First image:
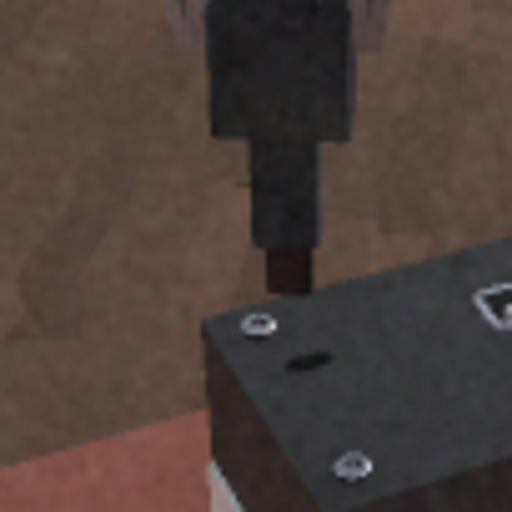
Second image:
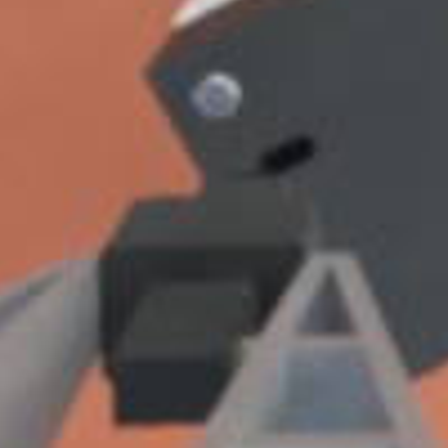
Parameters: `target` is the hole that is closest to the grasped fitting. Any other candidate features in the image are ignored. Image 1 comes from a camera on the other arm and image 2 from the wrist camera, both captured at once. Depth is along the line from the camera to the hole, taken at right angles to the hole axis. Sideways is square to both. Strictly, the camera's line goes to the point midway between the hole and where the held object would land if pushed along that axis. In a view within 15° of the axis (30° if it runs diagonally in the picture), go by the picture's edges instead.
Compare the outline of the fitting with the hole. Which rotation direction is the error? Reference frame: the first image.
Clockwise
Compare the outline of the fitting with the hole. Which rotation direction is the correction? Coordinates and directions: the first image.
Counterclockwise
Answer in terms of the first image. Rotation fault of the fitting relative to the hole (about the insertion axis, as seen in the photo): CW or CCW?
CW
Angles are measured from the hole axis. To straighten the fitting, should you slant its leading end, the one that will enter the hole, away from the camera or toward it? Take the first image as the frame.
away
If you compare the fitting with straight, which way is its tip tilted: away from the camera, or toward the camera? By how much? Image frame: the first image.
Toward the camera, 2 degrees
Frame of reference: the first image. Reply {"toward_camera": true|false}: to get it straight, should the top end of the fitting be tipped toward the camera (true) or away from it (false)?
{"toward_camera": true}
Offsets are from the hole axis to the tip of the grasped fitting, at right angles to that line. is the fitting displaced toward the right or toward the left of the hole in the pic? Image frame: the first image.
toward the left
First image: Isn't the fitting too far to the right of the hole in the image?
No
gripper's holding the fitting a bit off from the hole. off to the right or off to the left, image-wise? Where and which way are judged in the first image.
to the left
